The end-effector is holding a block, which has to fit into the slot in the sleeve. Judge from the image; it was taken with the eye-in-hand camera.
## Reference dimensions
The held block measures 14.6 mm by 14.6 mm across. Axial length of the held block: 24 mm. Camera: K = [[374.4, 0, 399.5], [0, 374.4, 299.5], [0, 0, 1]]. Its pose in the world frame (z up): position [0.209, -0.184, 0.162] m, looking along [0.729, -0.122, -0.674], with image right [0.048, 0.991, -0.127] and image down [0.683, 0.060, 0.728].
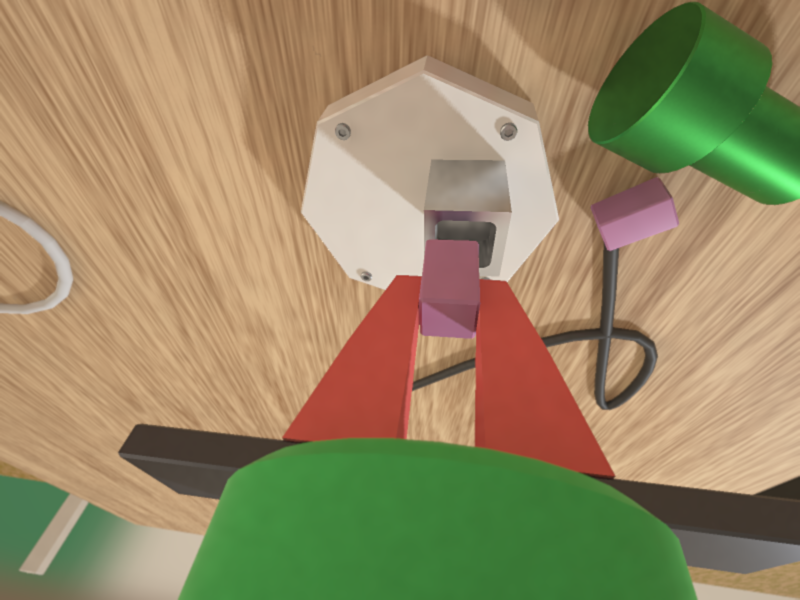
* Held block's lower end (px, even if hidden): (450, 258)
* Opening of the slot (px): (464, 245)
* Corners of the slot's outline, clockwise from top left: (435, 220), (497, 222), (490, 268), (434, 265)
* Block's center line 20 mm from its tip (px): (448, 309)
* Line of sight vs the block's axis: 41°
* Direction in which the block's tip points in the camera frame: [0.12, -0.73, 0.67]
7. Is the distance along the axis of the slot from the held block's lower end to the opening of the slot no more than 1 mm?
No
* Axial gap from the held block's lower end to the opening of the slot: 6.7 mm
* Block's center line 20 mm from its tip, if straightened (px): (448, 309)
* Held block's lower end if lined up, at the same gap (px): (463, 259)
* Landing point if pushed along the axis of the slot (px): (451, 244)
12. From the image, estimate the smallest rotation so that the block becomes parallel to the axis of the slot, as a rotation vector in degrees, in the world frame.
[0, 0, 0]
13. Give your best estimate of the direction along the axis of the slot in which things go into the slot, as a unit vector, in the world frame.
[0.00, 0.00, -1.00]
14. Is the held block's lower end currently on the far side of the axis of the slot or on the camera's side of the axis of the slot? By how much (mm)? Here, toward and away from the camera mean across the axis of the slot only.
Camera's side, 0.5 mm
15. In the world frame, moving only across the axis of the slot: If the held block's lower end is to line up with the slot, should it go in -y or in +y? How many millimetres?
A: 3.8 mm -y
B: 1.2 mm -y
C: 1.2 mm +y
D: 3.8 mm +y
D
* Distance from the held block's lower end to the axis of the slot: 3.8 mm
